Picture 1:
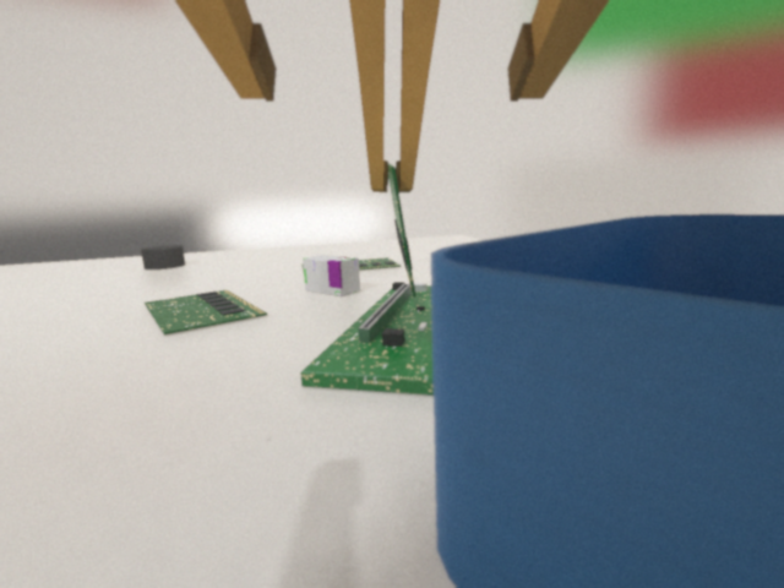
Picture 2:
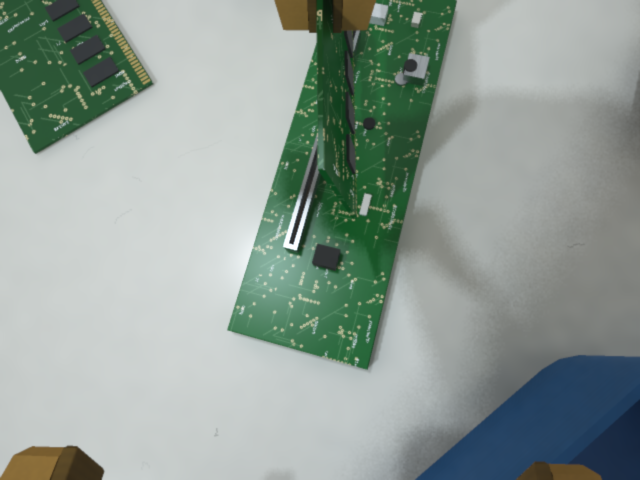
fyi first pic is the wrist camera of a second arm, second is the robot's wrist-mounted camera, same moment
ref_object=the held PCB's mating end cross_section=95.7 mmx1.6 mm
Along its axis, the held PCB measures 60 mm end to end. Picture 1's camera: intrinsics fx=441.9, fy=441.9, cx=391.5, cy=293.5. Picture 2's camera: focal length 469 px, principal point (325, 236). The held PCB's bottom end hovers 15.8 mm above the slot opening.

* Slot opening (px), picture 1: (389, 301)
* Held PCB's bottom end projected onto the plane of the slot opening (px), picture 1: (408, 297)
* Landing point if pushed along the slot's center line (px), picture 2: (352, 112)
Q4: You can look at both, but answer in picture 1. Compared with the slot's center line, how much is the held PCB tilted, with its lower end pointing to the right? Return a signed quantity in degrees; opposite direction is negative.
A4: 8
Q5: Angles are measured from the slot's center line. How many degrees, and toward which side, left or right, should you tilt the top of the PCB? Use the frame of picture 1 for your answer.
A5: 8 degrees, right
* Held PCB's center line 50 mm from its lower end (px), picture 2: (326, 6)
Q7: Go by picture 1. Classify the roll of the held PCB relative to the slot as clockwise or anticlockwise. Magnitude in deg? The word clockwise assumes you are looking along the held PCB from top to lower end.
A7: Anticlockwise, 15 degrees
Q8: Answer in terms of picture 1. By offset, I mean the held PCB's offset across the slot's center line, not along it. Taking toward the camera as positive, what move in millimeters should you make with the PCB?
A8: 8.0 mm
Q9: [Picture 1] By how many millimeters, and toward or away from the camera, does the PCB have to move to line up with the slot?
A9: 8.0 mm toward the camera.
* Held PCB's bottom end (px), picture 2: (352, 91)
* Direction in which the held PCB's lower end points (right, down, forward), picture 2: [0.19, 0.15, 0.97]
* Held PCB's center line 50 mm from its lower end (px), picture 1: (392, 183)
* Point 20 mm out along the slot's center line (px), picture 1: (388, 267)
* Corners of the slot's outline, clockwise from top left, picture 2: (350, 31), (355, 32), (295, 240), (289, 239)
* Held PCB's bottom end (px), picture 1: (407, 271)
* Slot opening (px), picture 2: (324, 130)
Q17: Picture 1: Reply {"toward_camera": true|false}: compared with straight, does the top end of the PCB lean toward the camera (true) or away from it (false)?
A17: {"toward_camera": true}
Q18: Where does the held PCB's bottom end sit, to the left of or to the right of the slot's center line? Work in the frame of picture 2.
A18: Right
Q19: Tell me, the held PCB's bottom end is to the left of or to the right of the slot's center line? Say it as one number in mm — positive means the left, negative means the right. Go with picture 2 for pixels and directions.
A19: -11.6
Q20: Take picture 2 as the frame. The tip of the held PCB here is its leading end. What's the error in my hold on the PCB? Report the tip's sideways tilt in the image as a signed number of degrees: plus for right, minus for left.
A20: 8°
